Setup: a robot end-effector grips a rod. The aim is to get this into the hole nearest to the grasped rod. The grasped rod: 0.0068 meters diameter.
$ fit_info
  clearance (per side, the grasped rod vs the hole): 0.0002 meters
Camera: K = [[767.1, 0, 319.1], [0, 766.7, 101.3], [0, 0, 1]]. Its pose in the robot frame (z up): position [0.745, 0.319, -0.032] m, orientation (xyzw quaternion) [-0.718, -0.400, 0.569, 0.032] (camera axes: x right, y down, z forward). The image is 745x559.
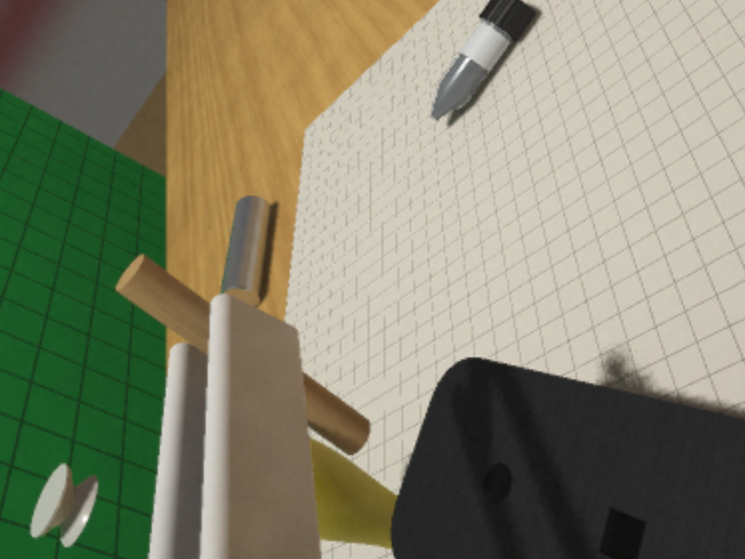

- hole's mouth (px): (497, 482)
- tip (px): (357, 436)
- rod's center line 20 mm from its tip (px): (271, 374)
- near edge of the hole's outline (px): (510, 488)
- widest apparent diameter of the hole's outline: 42 px
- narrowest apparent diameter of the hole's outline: 28 px
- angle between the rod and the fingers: 97 degrees
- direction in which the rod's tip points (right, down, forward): [0.73, 0.63, 0.26]
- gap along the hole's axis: 31.3 mm
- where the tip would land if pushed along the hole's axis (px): (485, 494)
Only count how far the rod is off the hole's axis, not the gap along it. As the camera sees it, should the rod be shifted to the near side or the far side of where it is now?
the near side
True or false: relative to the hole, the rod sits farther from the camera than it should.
True
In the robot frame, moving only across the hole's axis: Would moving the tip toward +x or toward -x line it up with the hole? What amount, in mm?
0.5 mm -x
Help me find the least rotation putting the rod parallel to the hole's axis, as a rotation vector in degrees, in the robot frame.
[5, 8, 0]
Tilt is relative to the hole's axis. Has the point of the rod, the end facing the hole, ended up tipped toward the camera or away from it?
Toward the camera
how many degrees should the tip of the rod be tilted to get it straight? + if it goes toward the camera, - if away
-2°
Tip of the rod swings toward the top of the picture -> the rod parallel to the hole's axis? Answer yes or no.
yes
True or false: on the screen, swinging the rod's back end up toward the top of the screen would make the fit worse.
True
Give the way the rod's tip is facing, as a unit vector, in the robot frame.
[0.15, -0.09, -0.99]
